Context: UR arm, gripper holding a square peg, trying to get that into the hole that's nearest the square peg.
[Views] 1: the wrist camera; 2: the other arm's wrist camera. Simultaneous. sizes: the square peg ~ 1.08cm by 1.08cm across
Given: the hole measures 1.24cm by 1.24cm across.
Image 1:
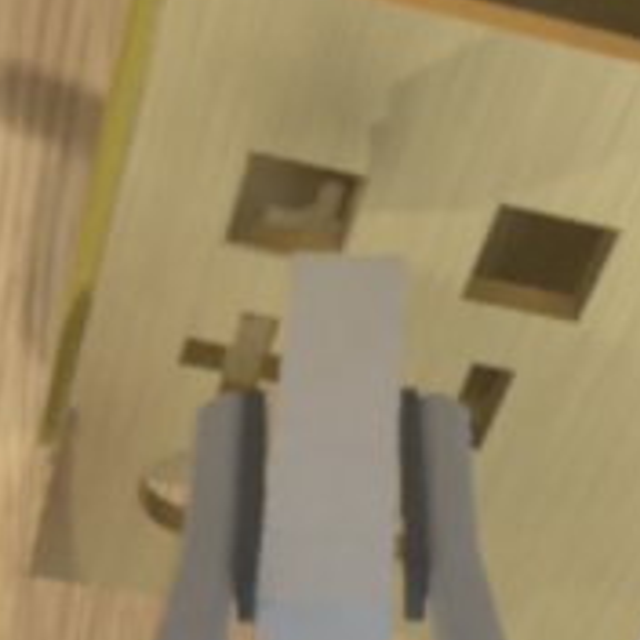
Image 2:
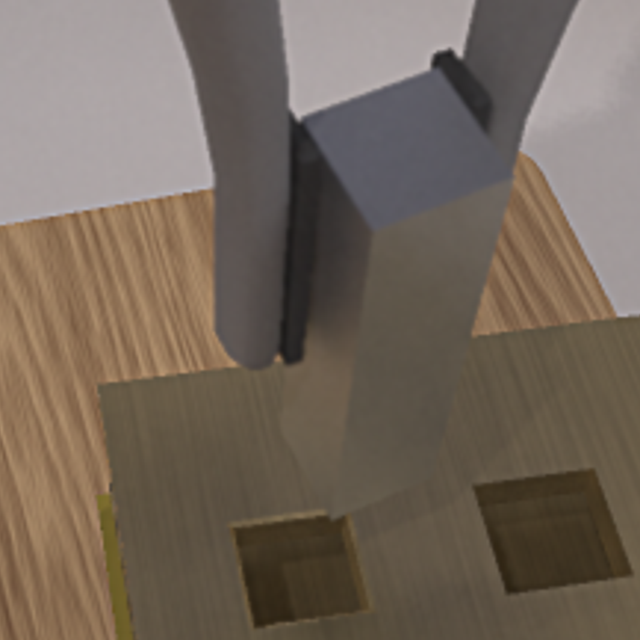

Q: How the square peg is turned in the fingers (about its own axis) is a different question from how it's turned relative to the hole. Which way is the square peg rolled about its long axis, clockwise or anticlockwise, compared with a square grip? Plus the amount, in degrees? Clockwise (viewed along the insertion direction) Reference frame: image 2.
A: Anticlockwise, 0.1°

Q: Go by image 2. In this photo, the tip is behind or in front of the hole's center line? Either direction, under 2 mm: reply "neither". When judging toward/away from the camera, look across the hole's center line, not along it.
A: Behind

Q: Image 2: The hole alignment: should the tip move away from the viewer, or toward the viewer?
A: Toward
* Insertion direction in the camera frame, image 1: [-0.05, -0.62, 0.78]
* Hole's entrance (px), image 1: (295, 212)
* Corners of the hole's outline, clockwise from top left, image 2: (233, 525), (345, 509), (371, 608), (254, 625)

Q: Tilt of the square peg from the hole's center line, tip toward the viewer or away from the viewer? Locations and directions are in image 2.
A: Away

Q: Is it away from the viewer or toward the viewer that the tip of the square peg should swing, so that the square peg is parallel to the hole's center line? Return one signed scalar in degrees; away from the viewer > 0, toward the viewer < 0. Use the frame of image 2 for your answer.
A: -5.3
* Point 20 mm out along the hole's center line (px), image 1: (290, 338)
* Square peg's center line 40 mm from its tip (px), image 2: (406, 149)
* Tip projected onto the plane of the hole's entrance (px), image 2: (342, 537)
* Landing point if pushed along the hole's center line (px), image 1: (348, 202)
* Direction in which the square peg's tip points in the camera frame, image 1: [0.00, -0.68, 0.73]
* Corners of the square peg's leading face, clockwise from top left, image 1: (293, 251), (404, 255), (402, 332), (295, 329)
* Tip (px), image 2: (355, 454)
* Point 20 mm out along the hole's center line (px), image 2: (313, 452)
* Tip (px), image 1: (349, 293)
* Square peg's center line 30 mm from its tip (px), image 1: (331, 539)
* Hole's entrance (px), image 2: (301, 566)

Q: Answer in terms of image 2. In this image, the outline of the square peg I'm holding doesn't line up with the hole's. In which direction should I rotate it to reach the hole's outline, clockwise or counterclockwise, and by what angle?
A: Clockwise, 15.3°.

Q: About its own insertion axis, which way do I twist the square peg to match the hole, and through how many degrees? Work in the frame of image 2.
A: Clockwise, through 15.3 degrees.

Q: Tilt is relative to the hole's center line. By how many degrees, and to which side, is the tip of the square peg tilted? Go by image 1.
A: 2.8° to the right

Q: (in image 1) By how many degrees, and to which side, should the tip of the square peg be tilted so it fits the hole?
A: 2.8° to the left

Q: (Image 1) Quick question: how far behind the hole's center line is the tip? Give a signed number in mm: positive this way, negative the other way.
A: -1

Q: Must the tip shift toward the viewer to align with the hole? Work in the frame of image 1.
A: No
